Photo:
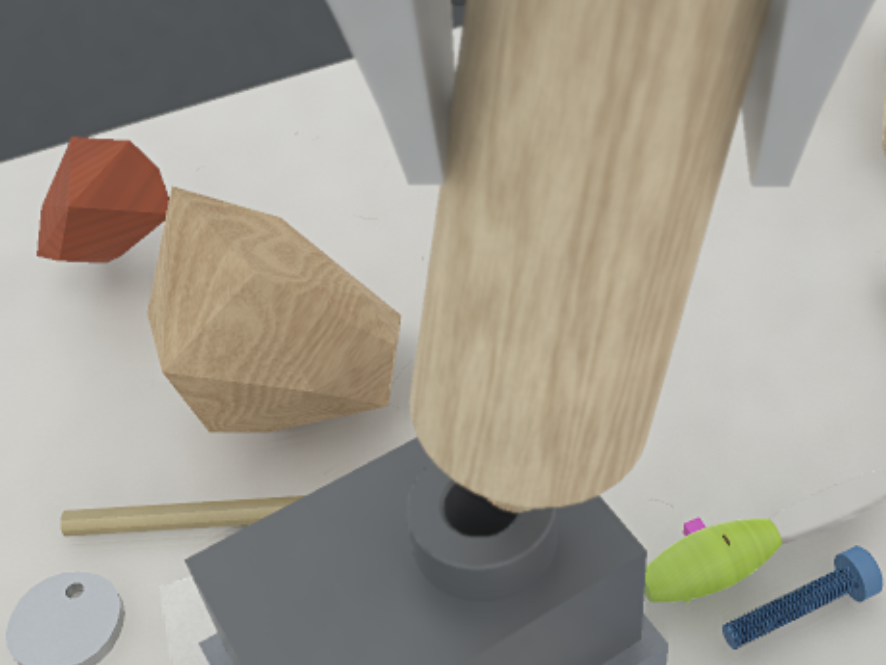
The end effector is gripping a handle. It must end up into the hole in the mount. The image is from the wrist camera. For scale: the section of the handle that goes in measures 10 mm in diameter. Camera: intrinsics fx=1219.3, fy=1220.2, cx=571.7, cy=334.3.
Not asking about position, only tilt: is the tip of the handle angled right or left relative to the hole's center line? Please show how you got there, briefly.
Tip at [514, 484]
50 mm back along its center line: [567, 232]
If it were straight, that would be at [494, 226]
The difference has a component of 72.0 px right
At about 8.9 px/mm, that's 72.0 / 8.9 = 8.1 mm
Its top leans asin(8.1 / 50) = 9° that way, so its tip points left
Answer: Left

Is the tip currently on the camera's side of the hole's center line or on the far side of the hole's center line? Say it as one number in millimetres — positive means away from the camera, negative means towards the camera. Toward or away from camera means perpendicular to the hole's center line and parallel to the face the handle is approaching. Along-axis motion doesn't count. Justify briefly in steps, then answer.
Tip at [514, 484], hole at [481, 502]
Gap along the axis ≈ 6.0 mm
Pushed straight in, it lands at [516, 507]
Its miss has a component of 9.0 px towards the camera
Scale that way ≈ 5.69 px/mm
Offset = 9.0 / 5.69 = 1.6 mm
Answer: -1.6

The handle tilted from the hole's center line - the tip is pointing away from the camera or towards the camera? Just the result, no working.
Away

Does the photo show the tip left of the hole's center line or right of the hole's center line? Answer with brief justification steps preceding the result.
Tip at [514, 484], hole at [481, 502]
Gap along the axis ≈ 6.0 mm
Pushed straight in, it lands at [516, 507]
Its miss has a component of 34.4 px right
Scale that way ≈ 6.84 px/mm
Offset = 34.4 / 6.84 = 5.0 mm
Answer: Right

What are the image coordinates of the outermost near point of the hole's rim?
[484, 534]

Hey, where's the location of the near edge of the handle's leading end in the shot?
[517, 512]

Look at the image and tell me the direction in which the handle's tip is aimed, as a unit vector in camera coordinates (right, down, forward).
[-0.15, 0.66, 0.74]
